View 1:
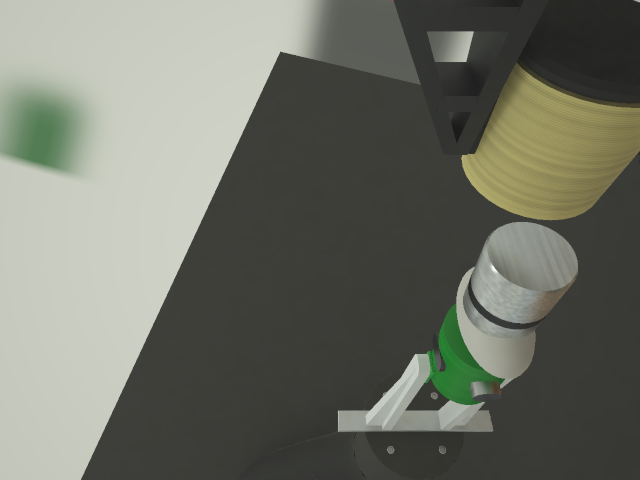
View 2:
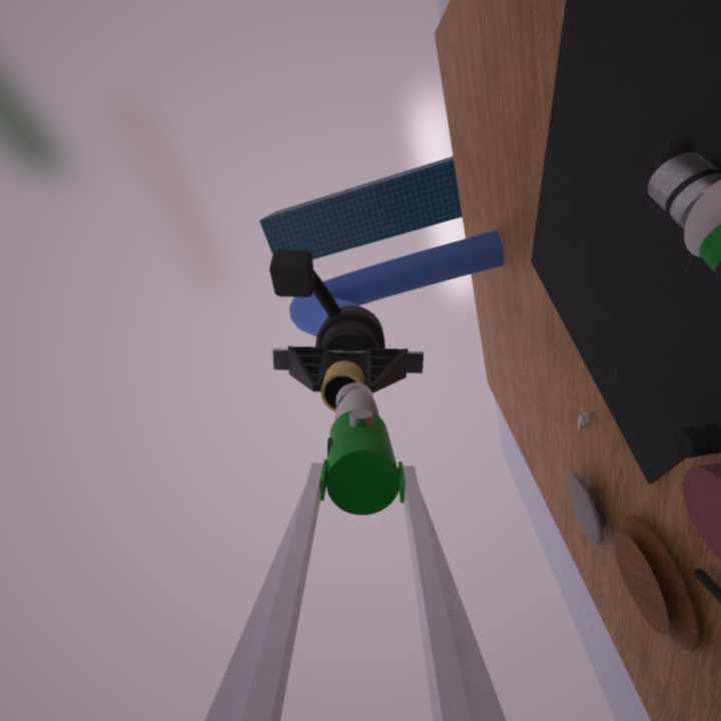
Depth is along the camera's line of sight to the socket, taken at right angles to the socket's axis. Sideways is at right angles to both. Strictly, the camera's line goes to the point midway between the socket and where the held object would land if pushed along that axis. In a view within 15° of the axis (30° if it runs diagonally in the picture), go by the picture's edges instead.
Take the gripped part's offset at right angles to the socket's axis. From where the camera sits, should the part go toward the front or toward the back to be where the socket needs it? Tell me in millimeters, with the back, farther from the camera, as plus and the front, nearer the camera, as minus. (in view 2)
+7.6 mm

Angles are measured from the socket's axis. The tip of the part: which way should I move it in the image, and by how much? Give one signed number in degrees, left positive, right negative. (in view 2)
-4°

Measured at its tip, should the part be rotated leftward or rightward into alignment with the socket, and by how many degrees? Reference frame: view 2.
Rightward, 4°

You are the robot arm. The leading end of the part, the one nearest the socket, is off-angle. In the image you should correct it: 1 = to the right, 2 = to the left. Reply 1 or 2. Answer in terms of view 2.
1

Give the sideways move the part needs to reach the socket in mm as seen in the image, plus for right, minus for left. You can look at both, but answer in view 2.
-8.9 mm

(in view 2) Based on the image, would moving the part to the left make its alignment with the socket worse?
No

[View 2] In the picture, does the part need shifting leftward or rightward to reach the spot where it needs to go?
It needs shifting leftward.

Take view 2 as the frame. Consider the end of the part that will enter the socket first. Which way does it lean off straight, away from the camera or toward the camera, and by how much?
Away from the camera, 3°

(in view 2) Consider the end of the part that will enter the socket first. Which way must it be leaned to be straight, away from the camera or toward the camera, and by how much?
Toward the camera, 3°
